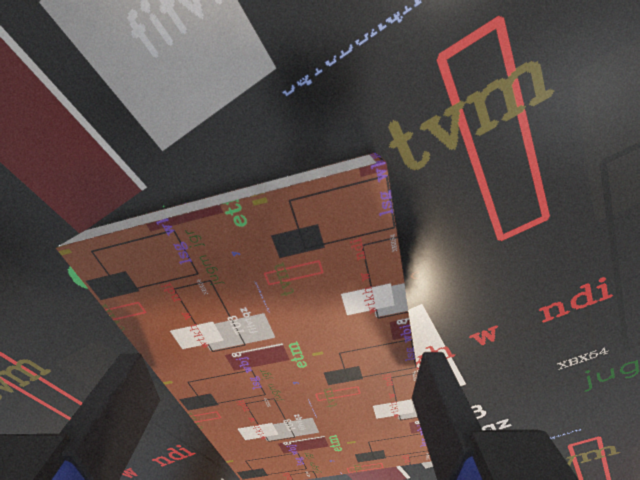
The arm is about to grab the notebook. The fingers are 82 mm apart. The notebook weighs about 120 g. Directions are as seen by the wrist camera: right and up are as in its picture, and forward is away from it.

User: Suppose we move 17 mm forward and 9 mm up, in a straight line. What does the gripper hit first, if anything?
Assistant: The notebook
